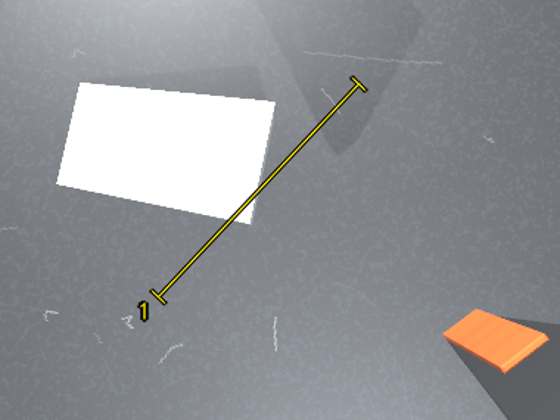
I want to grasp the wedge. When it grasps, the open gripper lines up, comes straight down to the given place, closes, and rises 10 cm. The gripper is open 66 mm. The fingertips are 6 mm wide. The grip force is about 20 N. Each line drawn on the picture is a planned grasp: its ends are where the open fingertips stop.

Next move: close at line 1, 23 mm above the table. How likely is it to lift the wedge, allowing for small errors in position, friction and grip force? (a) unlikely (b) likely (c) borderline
a
